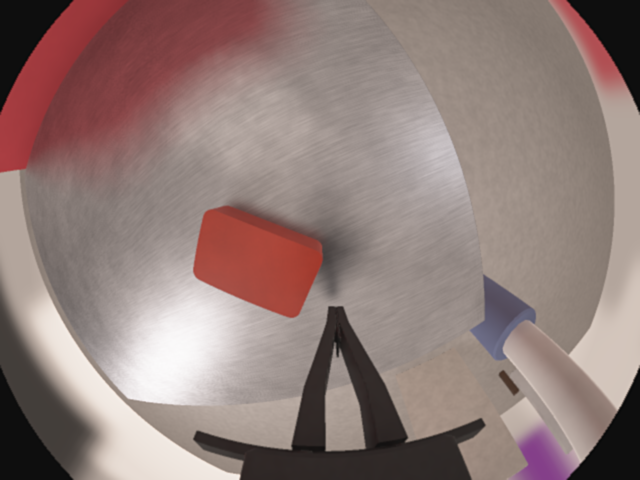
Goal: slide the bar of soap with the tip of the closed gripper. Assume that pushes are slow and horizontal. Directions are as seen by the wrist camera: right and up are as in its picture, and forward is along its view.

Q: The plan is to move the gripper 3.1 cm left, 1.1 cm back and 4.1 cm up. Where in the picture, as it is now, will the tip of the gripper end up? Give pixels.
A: (293, 267)

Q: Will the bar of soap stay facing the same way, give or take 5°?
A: No
